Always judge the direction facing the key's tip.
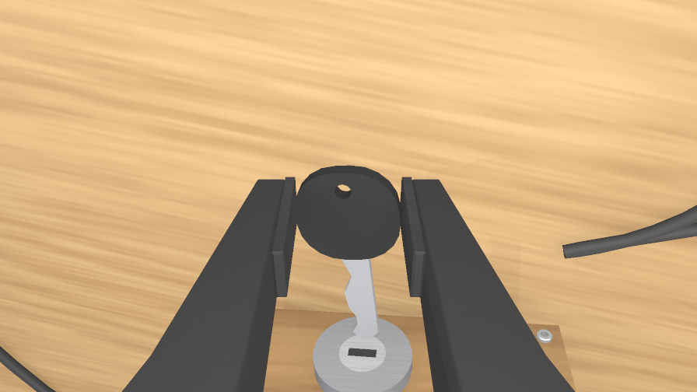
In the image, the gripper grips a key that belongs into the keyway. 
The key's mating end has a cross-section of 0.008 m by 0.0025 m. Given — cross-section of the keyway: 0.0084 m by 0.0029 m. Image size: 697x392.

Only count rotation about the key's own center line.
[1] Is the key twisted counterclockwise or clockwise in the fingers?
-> Counterclockwise
